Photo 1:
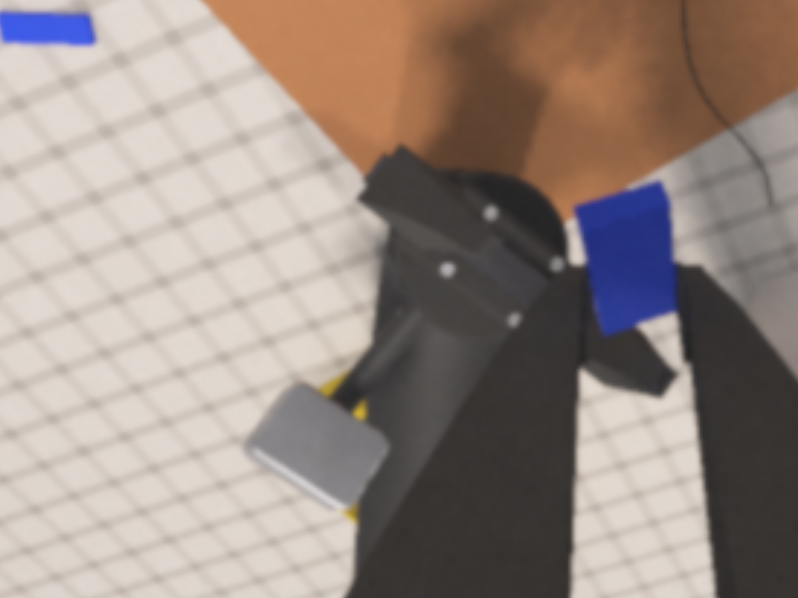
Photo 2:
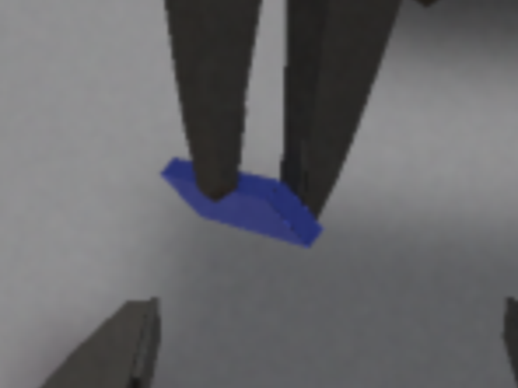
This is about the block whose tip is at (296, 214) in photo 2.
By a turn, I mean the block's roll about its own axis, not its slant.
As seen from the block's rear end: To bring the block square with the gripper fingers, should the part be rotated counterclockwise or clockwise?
Clockwise
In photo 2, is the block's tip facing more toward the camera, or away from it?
Toward
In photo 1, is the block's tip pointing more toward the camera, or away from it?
Away
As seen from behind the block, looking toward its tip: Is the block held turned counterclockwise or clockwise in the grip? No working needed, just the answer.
Counterclockwise
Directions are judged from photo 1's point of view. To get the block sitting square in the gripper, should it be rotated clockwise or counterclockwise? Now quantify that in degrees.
17° clockwise
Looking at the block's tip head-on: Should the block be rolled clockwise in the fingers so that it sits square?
No
